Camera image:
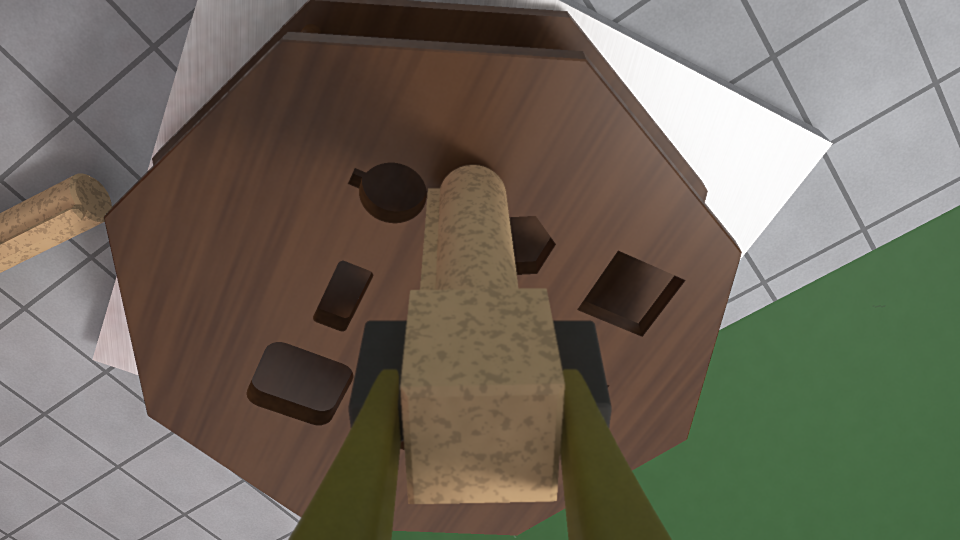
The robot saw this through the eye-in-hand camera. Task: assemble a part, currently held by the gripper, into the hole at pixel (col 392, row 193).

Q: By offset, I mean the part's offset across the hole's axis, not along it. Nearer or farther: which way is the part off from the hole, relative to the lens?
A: Nearer
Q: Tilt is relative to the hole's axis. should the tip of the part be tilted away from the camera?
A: no
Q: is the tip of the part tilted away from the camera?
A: yes
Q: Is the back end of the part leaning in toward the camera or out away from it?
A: toward
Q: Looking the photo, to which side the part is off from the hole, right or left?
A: Right
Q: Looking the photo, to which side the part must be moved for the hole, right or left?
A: Left
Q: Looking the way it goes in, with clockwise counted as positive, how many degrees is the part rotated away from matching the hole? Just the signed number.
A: -26
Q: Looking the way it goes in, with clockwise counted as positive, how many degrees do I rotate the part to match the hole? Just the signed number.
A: +26
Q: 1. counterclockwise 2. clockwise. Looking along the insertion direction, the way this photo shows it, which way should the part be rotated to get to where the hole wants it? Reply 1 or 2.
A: 2
